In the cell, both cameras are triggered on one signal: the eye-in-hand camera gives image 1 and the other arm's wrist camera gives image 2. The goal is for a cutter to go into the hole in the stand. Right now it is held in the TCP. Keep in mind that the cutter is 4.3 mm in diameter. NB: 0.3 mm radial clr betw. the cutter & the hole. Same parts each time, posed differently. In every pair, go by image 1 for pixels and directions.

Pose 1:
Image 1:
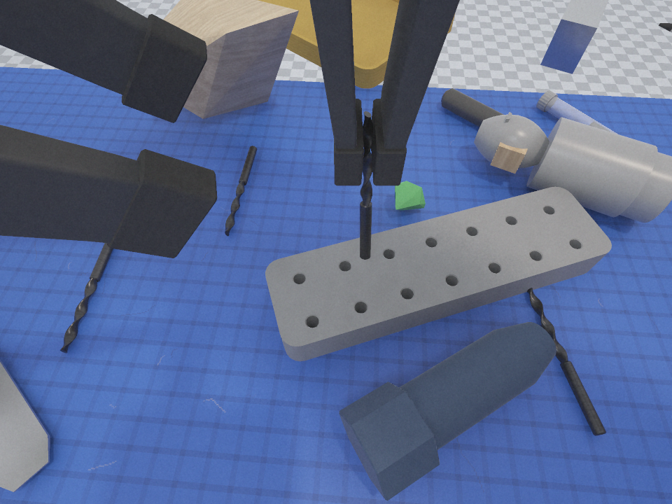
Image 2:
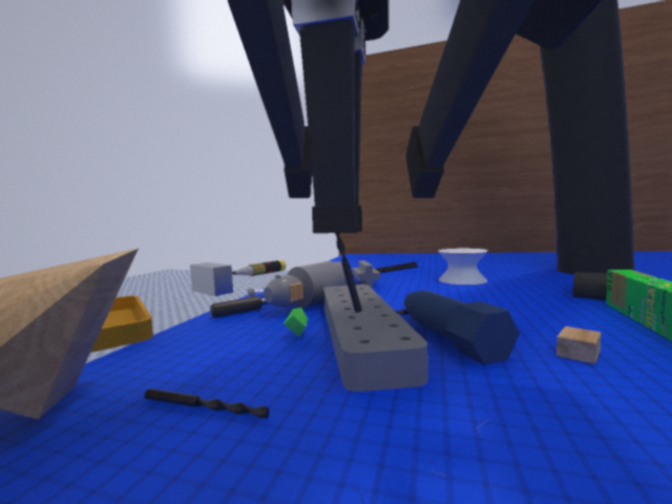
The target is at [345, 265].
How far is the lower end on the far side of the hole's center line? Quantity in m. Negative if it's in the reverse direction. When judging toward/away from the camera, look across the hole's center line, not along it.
0.0010
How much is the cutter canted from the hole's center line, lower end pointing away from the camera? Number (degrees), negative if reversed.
-12.9
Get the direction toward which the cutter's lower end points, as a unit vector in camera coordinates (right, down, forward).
[0.04, 0.72, 0.69]

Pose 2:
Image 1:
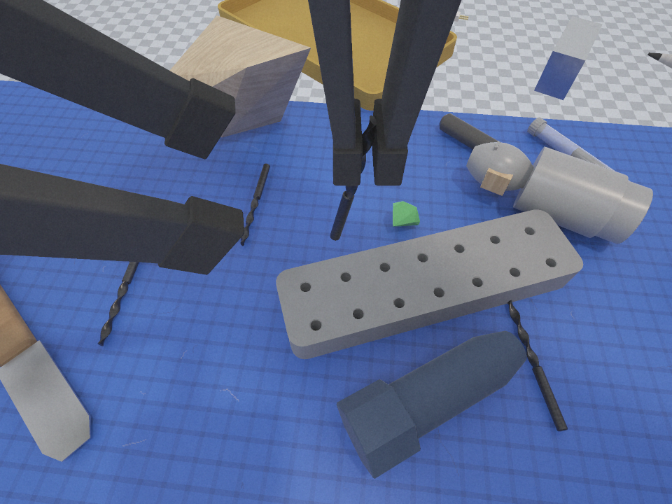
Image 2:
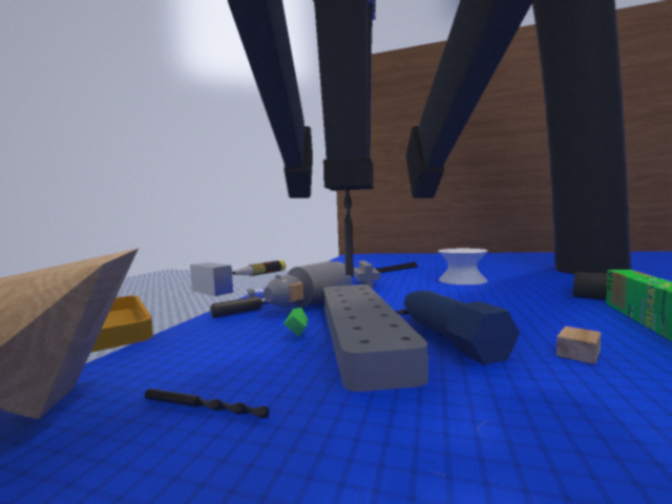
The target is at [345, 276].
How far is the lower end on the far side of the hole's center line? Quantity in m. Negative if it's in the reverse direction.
0.0025
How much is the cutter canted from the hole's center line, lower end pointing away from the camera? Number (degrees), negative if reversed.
-1.1
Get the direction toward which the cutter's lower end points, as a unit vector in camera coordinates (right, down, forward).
[-0.19, 0.54, 0.82]

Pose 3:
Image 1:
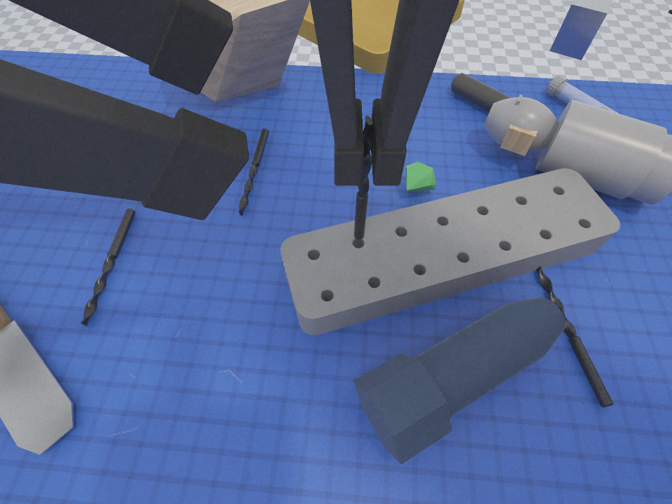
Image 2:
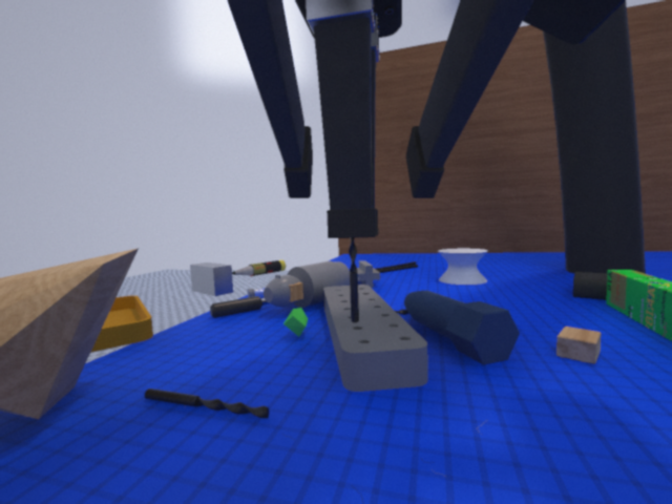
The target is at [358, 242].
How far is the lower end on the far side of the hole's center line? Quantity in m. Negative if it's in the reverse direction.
0.0013
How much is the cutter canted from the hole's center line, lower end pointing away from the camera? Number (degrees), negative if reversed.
0.0
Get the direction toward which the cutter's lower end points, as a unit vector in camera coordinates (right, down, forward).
[0.00, 0.53, 0.85]
